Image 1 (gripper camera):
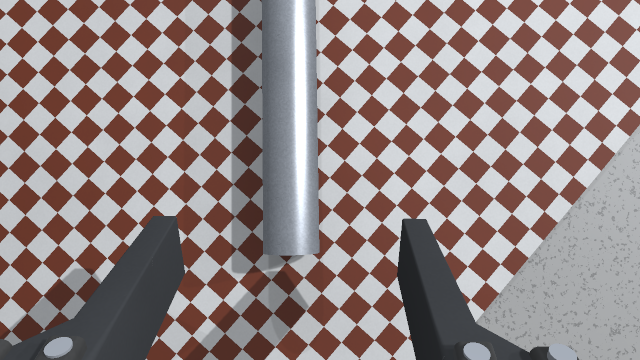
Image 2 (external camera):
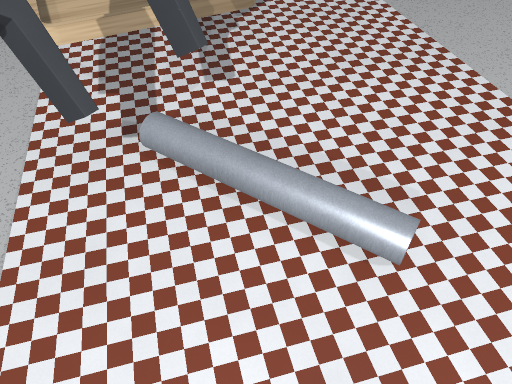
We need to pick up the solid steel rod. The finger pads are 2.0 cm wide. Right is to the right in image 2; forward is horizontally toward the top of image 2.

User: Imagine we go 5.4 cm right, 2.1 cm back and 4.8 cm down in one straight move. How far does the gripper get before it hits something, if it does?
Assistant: About 5.9 cm
